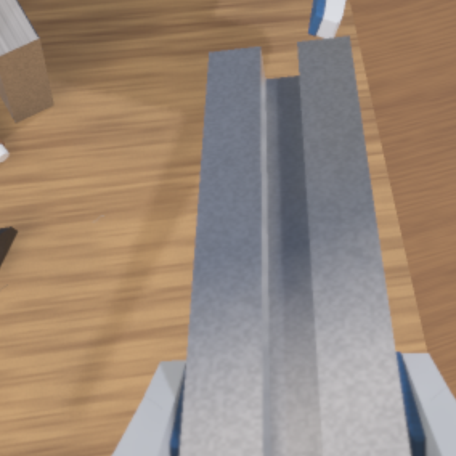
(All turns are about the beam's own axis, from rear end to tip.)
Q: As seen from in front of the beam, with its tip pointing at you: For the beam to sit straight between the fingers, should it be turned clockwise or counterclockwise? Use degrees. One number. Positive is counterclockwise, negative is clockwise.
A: 4.9
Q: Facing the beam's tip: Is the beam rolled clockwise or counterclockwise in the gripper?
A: clockwise
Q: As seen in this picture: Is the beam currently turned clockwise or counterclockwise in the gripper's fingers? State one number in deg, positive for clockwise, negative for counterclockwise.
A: -4.9
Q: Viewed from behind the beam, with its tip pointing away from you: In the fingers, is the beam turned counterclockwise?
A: yes
